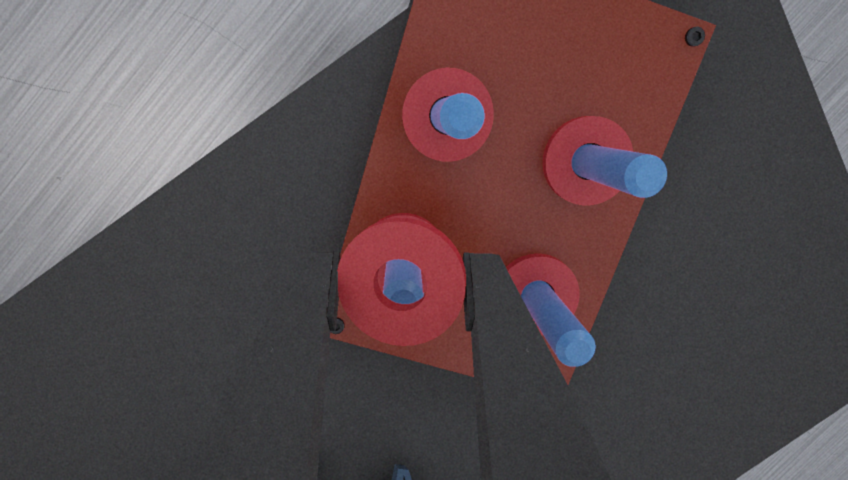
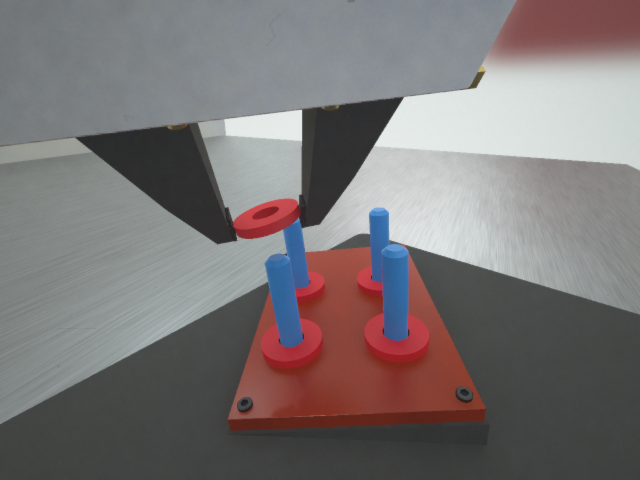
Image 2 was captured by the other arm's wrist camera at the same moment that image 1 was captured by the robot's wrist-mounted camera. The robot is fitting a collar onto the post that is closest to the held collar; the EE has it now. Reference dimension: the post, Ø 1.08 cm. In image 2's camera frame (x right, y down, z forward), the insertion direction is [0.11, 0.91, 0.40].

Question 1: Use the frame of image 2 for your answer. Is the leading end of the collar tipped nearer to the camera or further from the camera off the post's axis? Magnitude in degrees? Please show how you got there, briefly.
Leading end at (268, 222)
10 mm back along its center line: (260, 200)
If it were straight, that would be at (264, 199)
The difference has a component of 0.1 px nearer to the camera
At about 0.64 px/mm, that's 0.1 / 0.64 = 0.2 mm
Its tail end leans asin(0.2 / 10) = 1° that way, so its leading end points further from the camera
=> 1 degree further

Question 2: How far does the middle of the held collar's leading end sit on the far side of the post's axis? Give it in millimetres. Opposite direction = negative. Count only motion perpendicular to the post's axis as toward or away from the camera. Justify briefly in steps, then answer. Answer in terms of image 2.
Image 2: leading end at (268, 222), post at (276, 257)
Image 1: leading end at (403, 279), post at (403, 302)
Let g be the gap along the axis, d the offset away from image 2's camera, and s the offset to the right in image 2
s ≈ -0.5 mm
In image 2 it looks 15.3 mm out along the axis: 0.9 g + 0.43 d = 15.3
In image 1 it looks -5.2 mm out along the axis: 0.35 g - 0.94 d + 0.05 s = -5.2
Solving: g = 12.2 mm, d = 10.0 mm
=> 10.0
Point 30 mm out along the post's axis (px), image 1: (403, 354)
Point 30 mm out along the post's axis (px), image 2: (263, 186)
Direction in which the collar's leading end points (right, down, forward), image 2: [0.27, 0.86, 0.43]
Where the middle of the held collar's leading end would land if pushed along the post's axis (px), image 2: (273, 247)
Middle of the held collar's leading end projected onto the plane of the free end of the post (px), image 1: (403, 264)
